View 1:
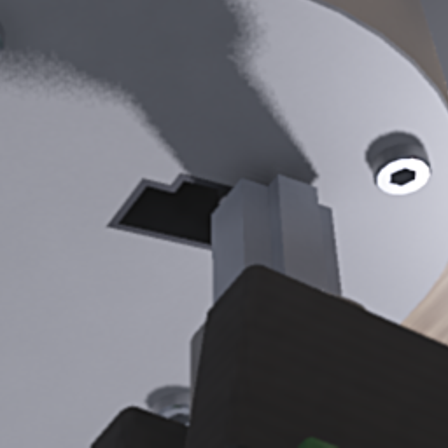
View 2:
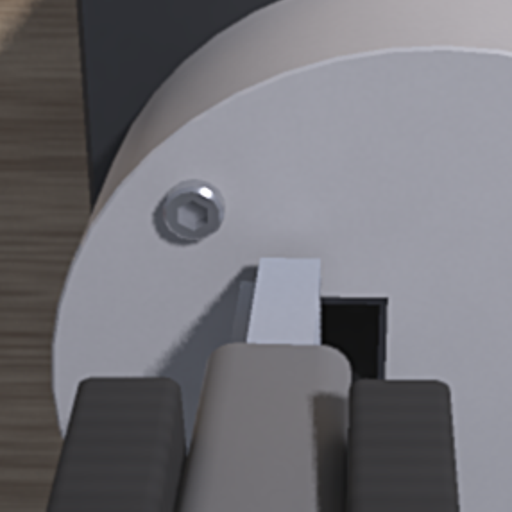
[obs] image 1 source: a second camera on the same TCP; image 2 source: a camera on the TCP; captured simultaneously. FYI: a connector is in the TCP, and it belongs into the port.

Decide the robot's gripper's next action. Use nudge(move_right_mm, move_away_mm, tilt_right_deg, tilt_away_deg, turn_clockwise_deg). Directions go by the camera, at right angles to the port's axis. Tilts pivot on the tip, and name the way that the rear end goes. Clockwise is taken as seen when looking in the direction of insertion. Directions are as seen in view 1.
nudge(-10.0, 1.3, 3, 3, 0)
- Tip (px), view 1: [272, 209]
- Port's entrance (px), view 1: [181, 216]
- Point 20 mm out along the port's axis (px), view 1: [189, 382]
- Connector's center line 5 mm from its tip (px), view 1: [274, 245]
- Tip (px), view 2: [291, 299]
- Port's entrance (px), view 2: [348, 347]
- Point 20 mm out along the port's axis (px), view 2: [346, 478]
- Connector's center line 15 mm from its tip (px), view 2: [279, 399]
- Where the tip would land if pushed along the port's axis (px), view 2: [291, 290]
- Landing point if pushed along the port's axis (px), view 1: [270, 197]
